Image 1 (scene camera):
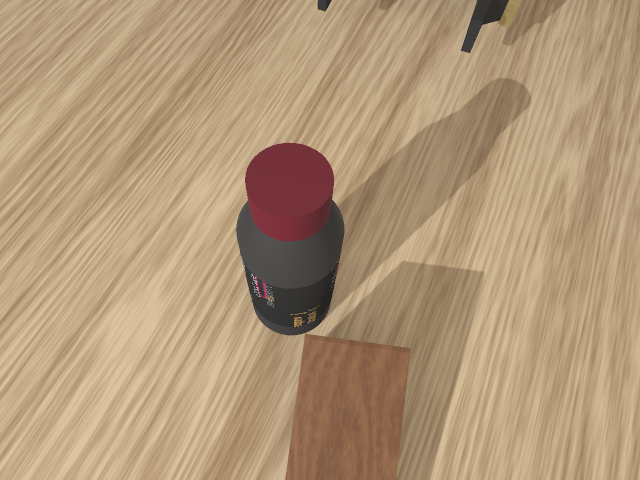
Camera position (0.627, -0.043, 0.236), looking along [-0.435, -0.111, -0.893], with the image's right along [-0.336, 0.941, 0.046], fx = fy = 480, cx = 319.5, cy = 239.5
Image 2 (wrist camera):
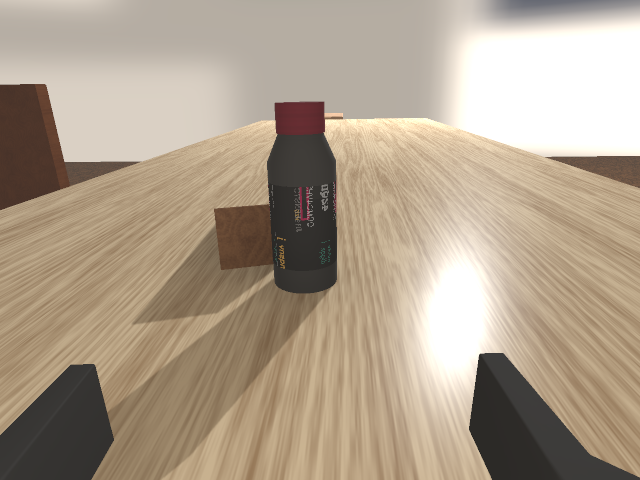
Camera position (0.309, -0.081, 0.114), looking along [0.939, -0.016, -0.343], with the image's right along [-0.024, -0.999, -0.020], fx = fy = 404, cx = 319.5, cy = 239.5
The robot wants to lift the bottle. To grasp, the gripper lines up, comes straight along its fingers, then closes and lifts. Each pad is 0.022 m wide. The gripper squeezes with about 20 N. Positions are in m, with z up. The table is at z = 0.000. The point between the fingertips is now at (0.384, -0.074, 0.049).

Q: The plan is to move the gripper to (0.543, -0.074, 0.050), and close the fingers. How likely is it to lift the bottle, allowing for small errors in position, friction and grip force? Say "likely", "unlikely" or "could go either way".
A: could go either way
